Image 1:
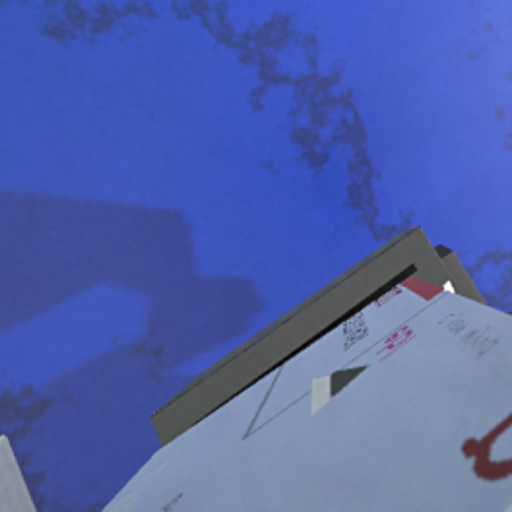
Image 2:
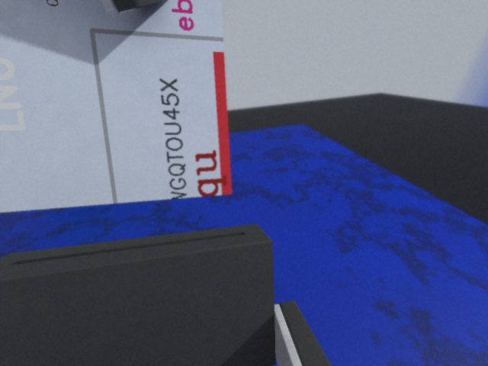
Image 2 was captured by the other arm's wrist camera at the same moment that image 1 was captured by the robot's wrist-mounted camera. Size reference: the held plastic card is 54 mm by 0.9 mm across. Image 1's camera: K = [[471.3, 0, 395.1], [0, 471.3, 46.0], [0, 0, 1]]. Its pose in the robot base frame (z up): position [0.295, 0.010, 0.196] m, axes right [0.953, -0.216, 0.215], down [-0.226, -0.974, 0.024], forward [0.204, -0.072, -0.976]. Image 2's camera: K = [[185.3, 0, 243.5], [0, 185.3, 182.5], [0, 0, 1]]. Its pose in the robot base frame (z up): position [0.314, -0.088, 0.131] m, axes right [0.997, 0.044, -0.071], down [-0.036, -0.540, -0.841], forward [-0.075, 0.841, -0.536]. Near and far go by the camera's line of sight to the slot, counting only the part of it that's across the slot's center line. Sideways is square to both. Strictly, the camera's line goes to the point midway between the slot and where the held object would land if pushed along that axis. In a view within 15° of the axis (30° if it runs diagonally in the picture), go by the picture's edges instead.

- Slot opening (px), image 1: x=312, y=342
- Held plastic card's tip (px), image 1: x=295, y=358
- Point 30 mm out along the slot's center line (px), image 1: x=301, y=375
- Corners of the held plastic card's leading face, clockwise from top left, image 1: x=164, y=445, x=405, y=280, x=407, y=284, x=166, y=451
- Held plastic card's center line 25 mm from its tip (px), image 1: x=279, y=394
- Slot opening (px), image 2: x=142, y=246
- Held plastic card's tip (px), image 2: x=126, y=202
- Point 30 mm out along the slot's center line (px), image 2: x=127, y=128
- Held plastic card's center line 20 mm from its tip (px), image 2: x=116, y=121
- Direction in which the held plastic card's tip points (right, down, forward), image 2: [0.05, 0.99, 0.13]
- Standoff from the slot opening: 11.8 mm
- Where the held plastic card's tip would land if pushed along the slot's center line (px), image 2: x=132, y=246
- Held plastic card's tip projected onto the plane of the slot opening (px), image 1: x=300, y=347
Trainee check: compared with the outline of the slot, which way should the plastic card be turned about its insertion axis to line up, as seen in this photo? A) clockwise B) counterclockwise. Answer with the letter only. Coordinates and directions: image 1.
B
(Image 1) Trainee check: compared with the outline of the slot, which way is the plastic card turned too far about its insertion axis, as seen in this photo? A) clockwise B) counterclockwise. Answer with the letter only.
A
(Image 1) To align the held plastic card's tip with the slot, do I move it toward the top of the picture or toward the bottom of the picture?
Up
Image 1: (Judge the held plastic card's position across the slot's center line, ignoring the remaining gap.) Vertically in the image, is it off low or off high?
Low
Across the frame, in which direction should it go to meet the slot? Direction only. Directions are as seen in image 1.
right
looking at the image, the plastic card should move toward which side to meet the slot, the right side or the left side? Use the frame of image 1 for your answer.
the right side
